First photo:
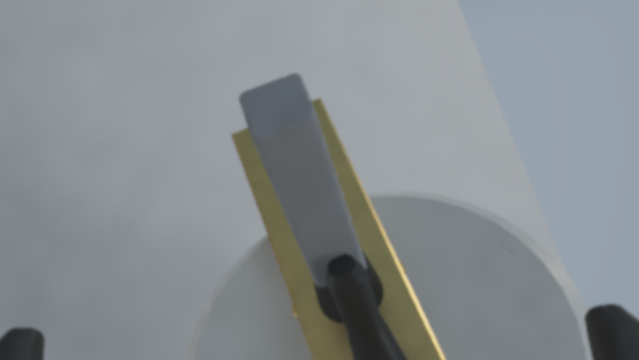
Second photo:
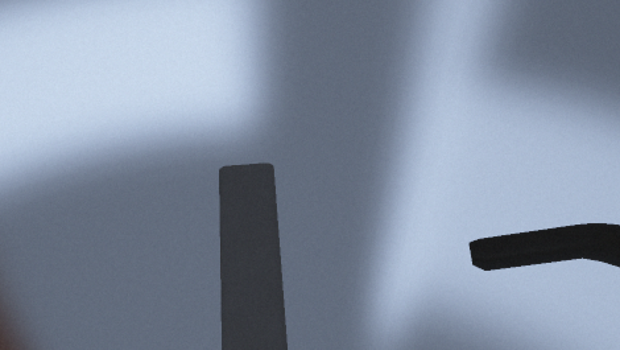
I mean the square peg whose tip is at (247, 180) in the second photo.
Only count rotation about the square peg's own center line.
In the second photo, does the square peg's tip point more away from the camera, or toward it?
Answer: away
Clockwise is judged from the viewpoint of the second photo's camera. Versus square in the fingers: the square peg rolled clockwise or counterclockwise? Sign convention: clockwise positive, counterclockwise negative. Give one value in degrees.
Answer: -2
